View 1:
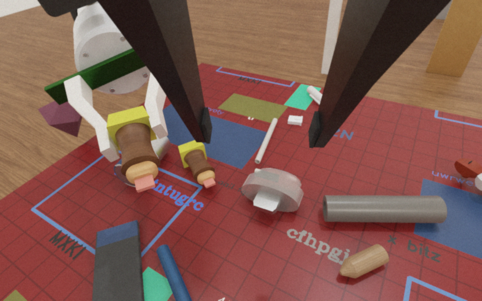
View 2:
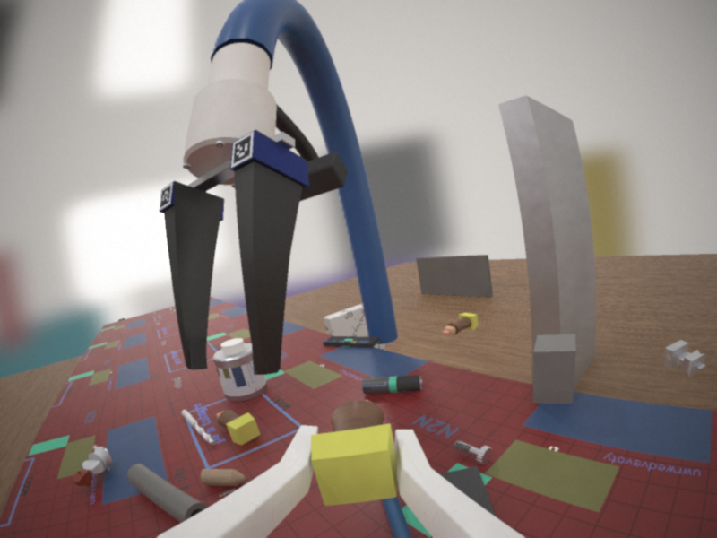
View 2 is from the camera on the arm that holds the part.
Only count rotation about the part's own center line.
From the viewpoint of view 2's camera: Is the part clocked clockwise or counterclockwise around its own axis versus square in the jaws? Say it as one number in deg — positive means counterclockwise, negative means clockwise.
12
